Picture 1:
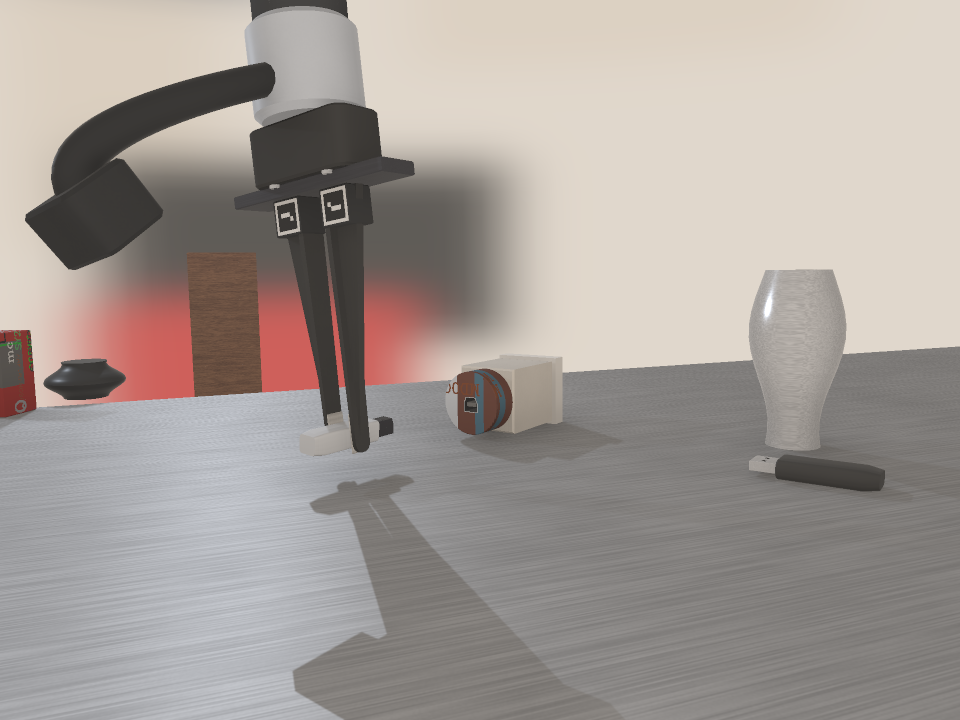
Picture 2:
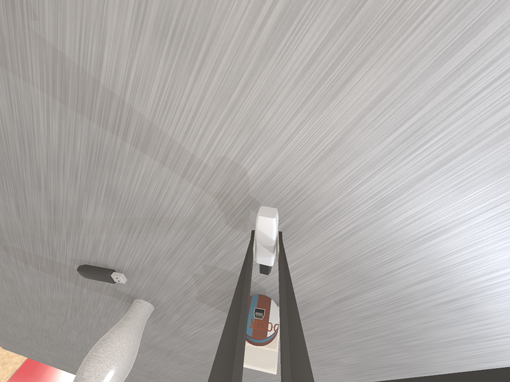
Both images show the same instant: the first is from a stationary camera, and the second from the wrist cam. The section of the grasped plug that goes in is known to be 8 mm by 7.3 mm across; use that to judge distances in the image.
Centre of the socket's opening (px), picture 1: (470, 404)
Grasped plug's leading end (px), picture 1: (387, 424)
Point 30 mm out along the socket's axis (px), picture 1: (437, 413)
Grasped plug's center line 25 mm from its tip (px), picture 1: (351, 433)
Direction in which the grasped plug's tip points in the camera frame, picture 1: [0.58, -0.10, 0.81]
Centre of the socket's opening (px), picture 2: (259, 313)
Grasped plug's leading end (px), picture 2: (265, 269)
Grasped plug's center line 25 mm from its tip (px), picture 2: (266, 245)
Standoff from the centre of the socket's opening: 64 mm
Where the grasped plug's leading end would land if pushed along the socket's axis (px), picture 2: (263, 314)
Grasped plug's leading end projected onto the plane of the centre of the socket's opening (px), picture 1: (464, 404)

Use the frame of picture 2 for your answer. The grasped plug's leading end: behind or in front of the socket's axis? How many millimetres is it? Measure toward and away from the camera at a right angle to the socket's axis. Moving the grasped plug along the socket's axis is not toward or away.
0 mm

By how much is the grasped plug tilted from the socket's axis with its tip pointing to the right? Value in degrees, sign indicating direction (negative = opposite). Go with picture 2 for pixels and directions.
0

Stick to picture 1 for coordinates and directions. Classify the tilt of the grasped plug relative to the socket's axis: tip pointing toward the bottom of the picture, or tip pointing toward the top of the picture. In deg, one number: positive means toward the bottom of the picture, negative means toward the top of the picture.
0
